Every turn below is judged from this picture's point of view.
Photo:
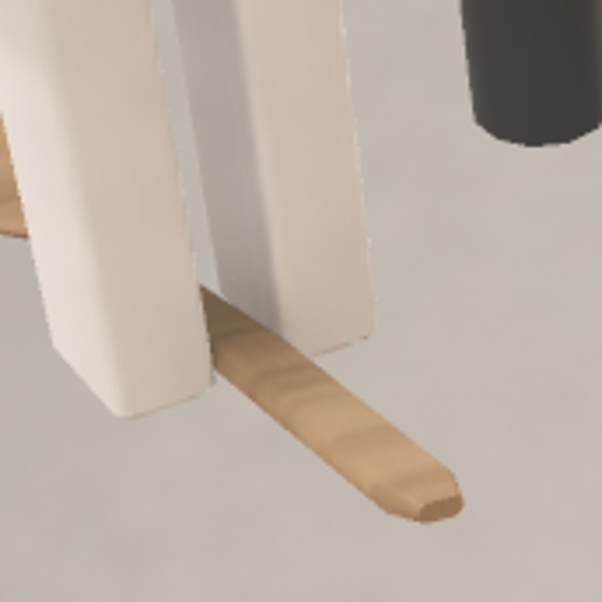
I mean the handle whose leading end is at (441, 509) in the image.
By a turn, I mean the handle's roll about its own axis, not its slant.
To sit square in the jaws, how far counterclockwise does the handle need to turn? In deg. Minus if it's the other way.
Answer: +10
